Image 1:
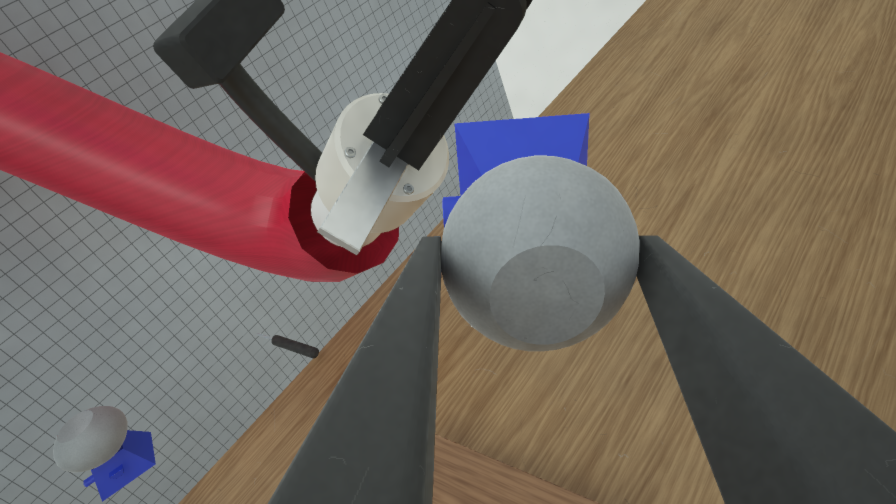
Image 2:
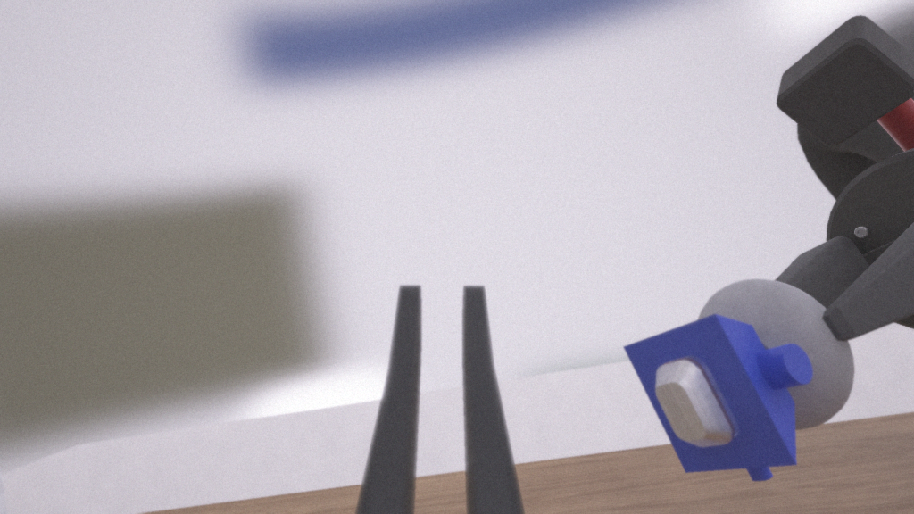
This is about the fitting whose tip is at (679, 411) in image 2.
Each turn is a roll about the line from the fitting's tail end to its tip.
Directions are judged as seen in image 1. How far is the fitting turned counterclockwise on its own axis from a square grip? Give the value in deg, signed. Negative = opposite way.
4
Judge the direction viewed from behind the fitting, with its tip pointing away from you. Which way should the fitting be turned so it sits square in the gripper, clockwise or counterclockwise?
Clockwise
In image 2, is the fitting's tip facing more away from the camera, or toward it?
Toward
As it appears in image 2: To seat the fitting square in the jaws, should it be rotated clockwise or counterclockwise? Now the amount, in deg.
Counterclockwise, 4°
